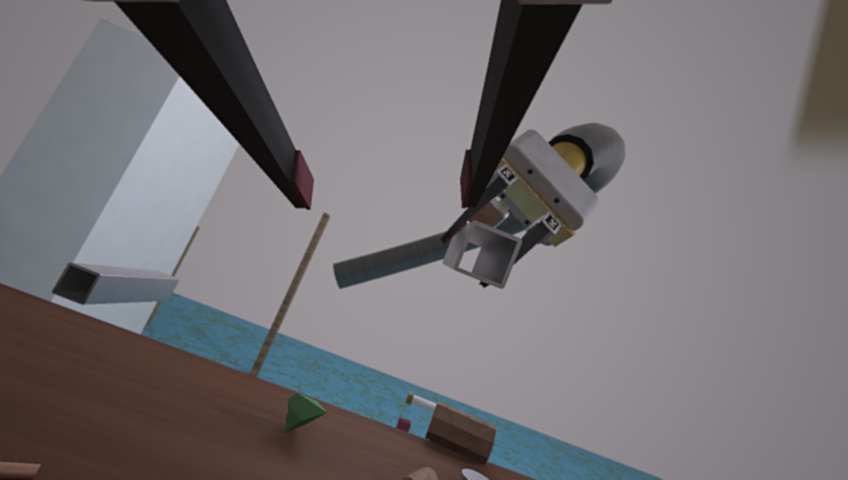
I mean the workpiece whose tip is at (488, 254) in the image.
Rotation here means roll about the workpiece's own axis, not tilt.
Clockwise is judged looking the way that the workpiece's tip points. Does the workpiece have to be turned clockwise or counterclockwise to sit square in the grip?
Counterclockwise
